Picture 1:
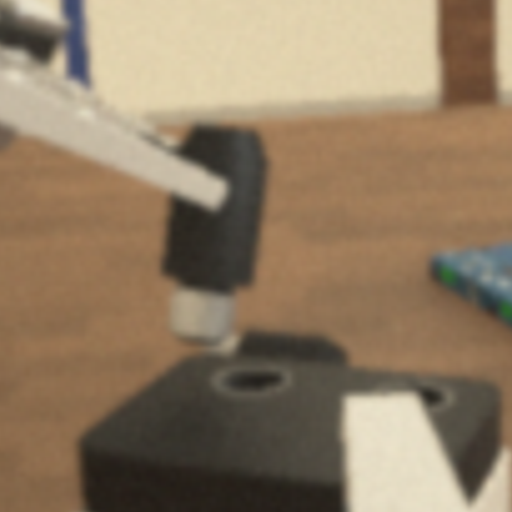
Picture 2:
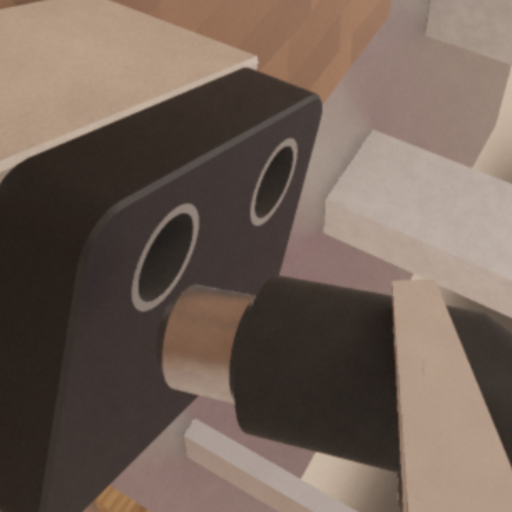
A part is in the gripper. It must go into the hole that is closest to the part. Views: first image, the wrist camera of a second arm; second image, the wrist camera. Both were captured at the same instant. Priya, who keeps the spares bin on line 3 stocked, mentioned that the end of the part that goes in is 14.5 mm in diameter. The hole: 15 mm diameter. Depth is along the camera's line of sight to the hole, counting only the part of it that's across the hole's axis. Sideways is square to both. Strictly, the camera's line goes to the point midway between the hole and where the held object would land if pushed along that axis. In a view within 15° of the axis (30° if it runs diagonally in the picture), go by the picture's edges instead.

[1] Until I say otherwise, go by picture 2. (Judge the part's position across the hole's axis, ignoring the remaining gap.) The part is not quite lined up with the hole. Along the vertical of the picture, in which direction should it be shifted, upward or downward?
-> Upward

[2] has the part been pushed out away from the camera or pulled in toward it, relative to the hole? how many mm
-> pulled in toward the camera, 7.0 mm

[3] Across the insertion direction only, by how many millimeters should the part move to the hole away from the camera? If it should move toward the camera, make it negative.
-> +7.0 mm

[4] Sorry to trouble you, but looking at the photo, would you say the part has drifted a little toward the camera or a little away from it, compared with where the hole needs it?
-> toward

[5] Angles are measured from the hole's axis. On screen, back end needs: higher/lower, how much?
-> Lower, 14°

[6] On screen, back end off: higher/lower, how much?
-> Higher, 14°
